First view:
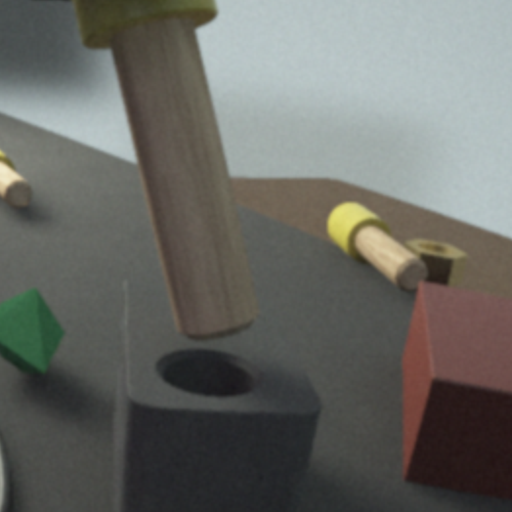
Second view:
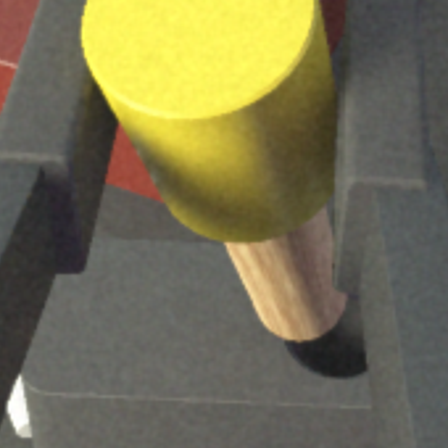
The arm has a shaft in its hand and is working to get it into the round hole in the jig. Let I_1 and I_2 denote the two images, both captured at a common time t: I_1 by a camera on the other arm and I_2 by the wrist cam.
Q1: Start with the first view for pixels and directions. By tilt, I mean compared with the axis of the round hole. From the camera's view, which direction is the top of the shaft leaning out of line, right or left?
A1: Left
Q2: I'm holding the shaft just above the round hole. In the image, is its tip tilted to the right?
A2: Yes
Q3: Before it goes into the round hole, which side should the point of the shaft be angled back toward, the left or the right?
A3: It should be angled back toward the left.
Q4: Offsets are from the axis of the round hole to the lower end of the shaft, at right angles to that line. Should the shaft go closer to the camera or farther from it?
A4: Closer
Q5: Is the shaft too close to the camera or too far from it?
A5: Too far
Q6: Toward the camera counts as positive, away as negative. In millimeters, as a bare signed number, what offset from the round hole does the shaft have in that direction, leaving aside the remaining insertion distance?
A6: -7.7
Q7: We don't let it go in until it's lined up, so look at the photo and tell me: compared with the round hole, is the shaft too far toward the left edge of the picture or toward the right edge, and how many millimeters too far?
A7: Toward the right edge, 1.1 mm
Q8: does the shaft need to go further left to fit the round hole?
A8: yes
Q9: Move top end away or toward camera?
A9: toward
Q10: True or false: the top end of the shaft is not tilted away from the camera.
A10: False
